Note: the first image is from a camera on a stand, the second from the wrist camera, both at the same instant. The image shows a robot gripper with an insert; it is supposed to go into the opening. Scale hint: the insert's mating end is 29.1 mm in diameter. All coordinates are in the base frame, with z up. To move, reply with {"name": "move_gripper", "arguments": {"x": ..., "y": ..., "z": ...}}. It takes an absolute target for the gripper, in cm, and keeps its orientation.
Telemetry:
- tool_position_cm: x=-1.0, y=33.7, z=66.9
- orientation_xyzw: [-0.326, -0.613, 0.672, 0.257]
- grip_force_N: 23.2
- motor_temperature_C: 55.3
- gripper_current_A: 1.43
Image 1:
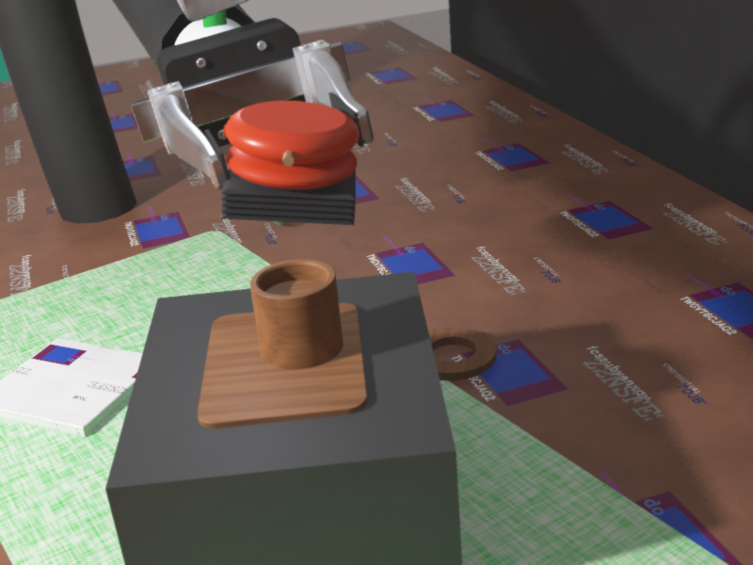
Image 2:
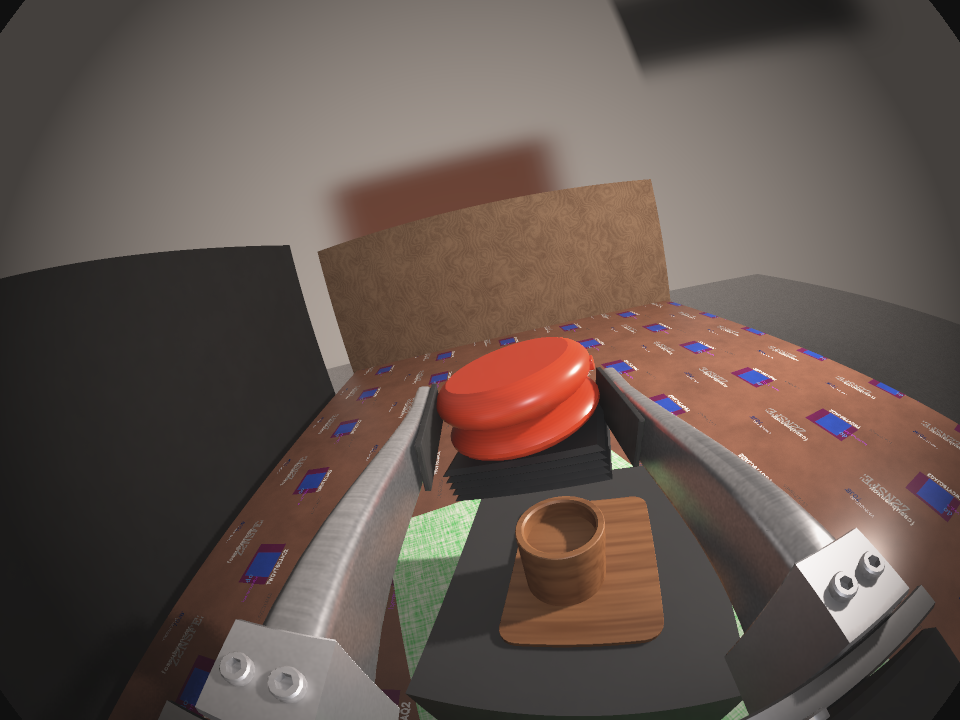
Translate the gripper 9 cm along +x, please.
{"name": "move_gripper", "arguments": {"x": 8.0, "y": 33.7, "z": 66.9}}

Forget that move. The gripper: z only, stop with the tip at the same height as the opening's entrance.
{"name": "move_gripper", "arguments": {"x": -1.0, "y": 33.7, "z": 63.9}}
